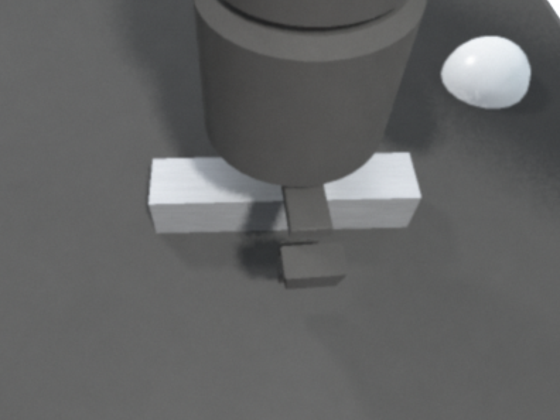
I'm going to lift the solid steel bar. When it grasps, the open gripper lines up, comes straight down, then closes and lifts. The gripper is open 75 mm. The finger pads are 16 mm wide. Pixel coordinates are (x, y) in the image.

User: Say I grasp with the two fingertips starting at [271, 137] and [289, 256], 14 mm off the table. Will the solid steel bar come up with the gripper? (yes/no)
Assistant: yes
